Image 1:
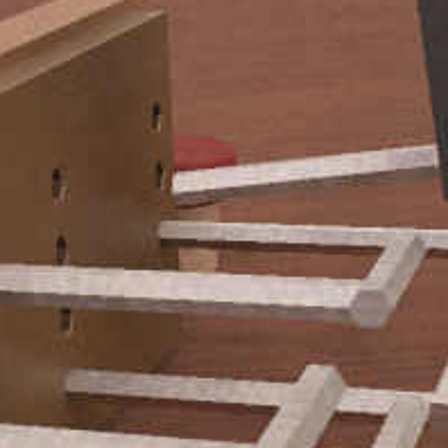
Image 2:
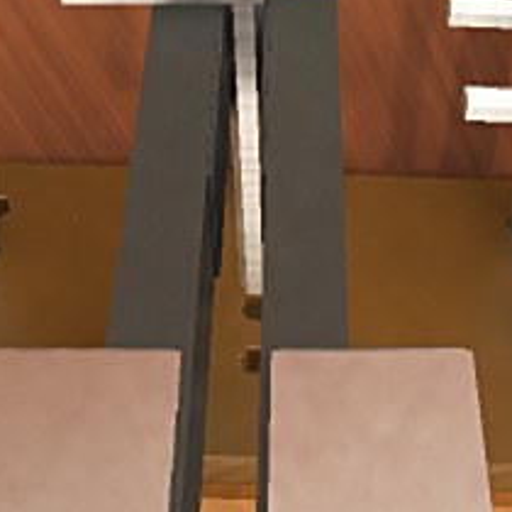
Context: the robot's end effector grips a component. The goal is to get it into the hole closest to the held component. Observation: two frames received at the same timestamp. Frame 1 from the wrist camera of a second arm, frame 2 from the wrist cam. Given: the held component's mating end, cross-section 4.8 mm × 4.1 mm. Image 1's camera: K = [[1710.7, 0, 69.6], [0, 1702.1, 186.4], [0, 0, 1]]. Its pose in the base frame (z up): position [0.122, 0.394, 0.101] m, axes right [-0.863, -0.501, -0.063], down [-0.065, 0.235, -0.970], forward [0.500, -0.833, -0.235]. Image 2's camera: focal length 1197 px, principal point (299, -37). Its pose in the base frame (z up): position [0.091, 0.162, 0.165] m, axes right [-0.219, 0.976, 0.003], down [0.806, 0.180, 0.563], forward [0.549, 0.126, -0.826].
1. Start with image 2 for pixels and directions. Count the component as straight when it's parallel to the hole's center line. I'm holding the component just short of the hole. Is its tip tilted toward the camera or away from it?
Away from the camera.
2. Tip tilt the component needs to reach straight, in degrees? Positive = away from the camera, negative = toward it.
-7°
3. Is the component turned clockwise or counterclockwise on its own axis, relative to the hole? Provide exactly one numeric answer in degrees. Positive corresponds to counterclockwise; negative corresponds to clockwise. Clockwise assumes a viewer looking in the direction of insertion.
0
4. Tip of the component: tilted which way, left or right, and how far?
3° to the right
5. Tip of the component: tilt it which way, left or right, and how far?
3° to the left
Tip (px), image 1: (175, 188)
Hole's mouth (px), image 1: (57, 184)
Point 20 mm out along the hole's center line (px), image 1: (191, 188)
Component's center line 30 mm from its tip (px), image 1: (389, 166)
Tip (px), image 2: (255, 282)
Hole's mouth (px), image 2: (256, 359)
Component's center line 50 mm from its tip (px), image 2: (246, 44)
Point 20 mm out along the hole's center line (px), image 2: (260, 272)
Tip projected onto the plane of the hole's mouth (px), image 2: (252, 357)
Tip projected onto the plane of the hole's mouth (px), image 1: (59, 185)
